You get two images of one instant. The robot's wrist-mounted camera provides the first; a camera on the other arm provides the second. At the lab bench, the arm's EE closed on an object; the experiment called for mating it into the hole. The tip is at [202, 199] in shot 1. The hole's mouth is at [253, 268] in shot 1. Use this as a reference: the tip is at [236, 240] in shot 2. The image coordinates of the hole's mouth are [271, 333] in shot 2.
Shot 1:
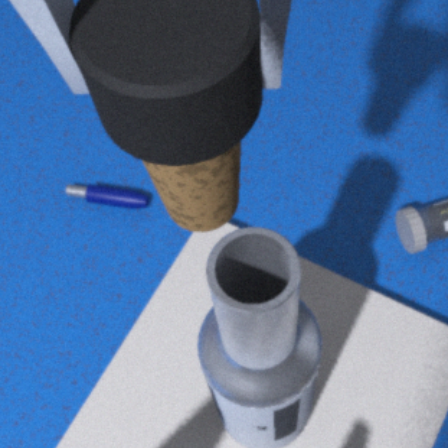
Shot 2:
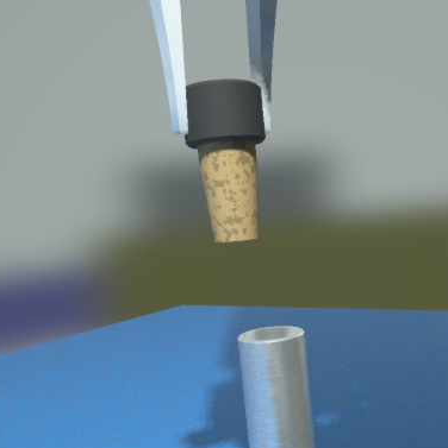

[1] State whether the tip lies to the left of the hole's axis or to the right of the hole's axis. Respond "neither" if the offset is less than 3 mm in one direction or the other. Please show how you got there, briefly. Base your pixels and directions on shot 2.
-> Tip at [236, 240], hole at [271, 333]
Gap along the axis ≈ 30.0 mm
Pushed straight in, it lands at [247, 338]
Its miss has a component of 24.1 px to the left
Scale that way ≈ 3.28 px/mm
Offset = 24.1 / 3.28 = 7.3 mm
Answer: left

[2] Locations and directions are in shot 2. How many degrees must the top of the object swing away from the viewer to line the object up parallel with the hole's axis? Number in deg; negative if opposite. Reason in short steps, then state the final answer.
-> If it were straight, the object would be seen about 87° from end-on
It's seen about 87° from end-on
Its top leans 87 - 87 = 0°
Answer: 0

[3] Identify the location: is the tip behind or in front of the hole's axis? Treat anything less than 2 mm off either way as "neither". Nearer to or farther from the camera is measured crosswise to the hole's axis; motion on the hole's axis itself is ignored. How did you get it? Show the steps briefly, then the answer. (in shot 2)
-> Shot 2: tip at [236, 240], hole at [271, 333]
Shot 1: tip at [202, 199], hole at [253, 268]
Let g be the gap along the axis, d the offset away from shot 2's camera, and s the offset to the right in shot 2
s ≈ -7.3 mm
In shot 2 it looks 28.6 mm out along the axis: 0.98 g + 0.22 d = 28.6
In shot 1 it looks 12.9 mm out along the axis: 0.41 g + 0.81 d - 0.43 s = 12.9
Solving: g = 29.9 mm, d = -3.1 mm
Answer: in front
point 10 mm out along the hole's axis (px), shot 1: [251, 248]
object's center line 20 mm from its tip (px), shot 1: [188, 132]
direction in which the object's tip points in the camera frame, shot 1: [0.04, 0.41, 0.91]
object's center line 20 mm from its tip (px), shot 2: [229, 171]
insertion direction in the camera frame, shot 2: [0.09, 0.99, 0.14]
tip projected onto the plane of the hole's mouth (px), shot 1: [216, 268]
